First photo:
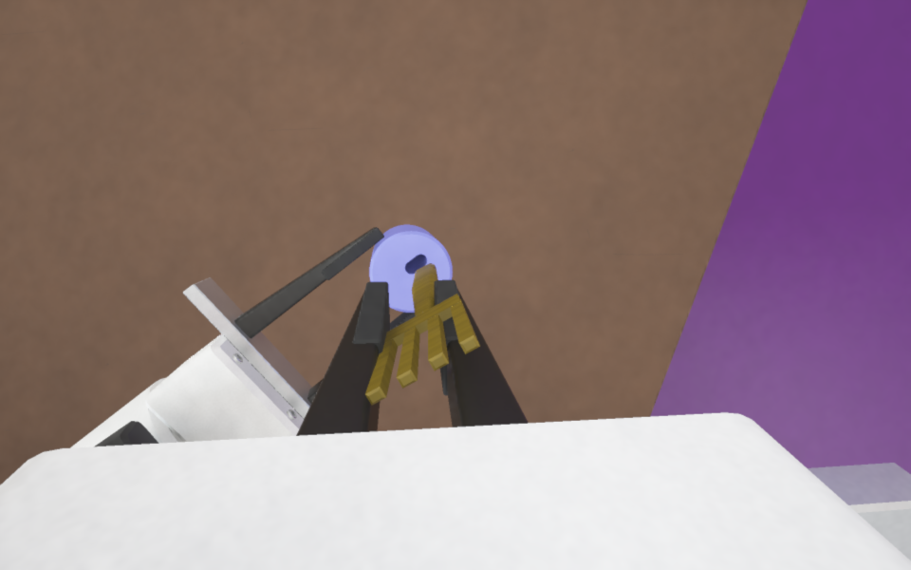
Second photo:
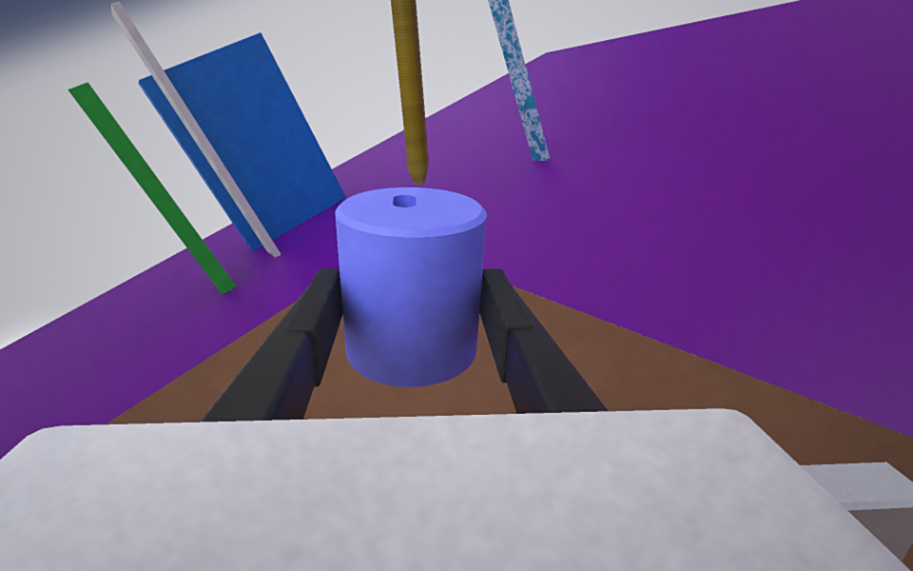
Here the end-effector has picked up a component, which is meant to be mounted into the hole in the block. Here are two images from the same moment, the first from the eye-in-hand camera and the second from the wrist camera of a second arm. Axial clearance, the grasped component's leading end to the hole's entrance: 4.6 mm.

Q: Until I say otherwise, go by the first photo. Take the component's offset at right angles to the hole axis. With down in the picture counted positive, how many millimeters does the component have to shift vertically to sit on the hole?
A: -2.0 mm
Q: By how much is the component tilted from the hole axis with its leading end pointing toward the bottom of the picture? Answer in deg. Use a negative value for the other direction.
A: 3
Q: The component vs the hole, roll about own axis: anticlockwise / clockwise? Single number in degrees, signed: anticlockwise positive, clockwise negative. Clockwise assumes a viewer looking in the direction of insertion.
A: -8
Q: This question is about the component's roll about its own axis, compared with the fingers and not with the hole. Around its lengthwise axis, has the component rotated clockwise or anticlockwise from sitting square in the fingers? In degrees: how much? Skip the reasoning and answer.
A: 28 deg anticlockwise
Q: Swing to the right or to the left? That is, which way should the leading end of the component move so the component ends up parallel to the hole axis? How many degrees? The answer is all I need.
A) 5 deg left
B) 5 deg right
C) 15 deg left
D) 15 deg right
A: A
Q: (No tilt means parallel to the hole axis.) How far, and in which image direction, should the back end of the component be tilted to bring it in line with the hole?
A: 5° to the right
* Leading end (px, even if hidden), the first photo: (425,270)
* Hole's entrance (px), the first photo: (416,264)
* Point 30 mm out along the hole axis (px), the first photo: (421,276)
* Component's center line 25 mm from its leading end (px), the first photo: (425,277)
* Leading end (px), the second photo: (420,181)
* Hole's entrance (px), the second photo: (404,200)
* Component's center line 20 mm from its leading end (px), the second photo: (412,95)
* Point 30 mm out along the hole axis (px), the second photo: (403,69)
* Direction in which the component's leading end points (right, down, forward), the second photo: [0.06, 0.88, 0.48]
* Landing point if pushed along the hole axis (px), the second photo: (419,199)
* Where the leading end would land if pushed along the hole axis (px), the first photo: (424,268)
